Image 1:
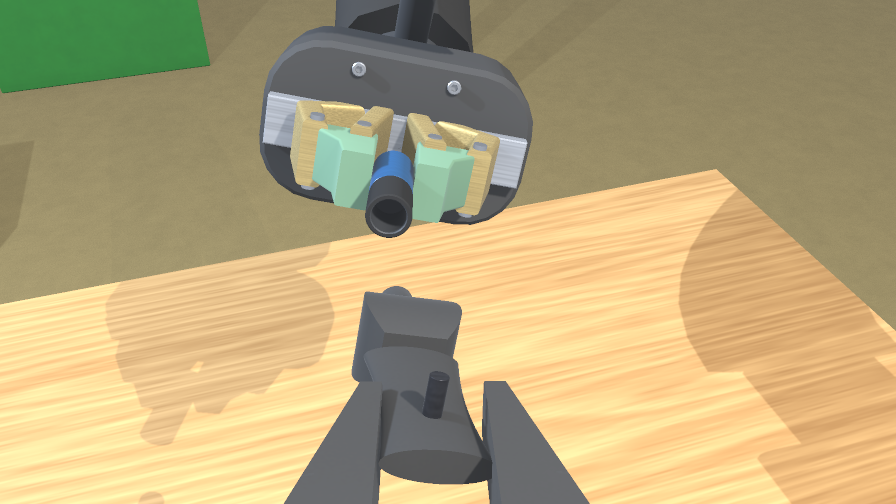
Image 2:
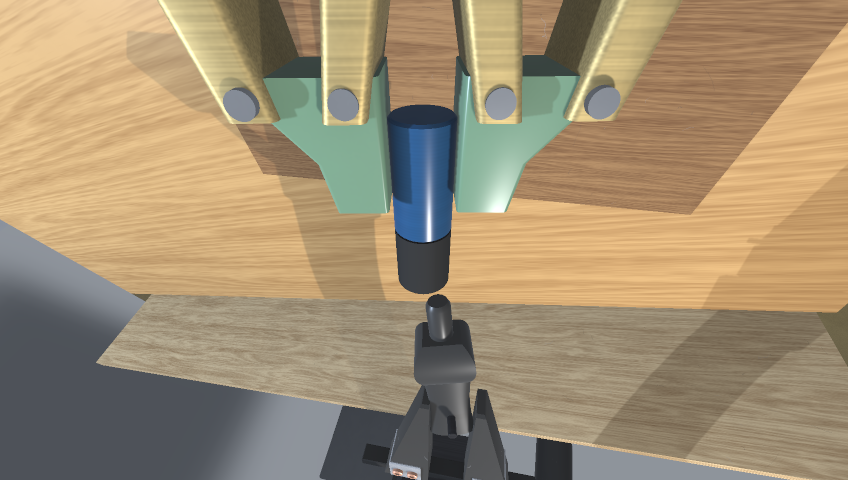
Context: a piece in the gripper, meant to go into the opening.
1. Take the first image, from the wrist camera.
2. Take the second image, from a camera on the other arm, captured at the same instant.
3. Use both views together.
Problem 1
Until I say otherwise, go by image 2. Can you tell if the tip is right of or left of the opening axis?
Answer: Right
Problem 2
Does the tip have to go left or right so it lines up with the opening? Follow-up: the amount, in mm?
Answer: 4 mm left
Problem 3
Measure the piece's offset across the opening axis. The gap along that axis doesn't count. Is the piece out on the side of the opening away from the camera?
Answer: Yes
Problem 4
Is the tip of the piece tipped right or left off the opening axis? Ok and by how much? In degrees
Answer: 6° left
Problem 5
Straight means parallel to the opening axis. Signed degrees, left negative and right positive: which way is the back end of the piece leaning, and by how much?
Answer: +6°
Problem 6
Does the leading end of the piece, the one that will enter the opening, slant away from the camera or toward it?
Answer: away
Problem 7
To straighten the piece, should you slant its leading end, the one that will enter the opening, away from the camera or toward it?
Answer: toward
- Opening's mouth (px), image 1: (388, 216)
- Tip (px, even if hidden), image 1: (395, 299)
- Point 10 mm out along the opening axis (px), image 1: (387, 230)
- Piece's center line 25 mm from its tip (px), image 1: (405, 339)
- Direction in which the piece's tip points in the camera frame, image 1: [-0.16, -0.31, 0.94]
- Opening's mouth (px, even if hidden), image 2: (423, 276)
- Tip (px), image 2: (437, 300)
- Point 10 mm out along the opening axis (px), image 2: (423, 302)
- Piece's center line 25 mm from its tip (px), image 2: (443, 351)
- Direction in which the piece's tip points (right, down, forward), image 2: [-0.11, -0.85, -0.51]
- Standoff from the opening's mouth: 24 mm
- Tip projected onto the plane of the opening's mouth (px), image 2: (439, 245)
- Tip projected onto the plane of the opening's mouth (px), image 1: (397, 260)
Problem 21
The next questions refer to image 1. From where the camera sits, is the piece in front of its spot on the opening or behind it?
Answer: behind
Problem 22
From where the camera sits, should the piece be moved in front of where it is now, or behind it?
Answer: in front
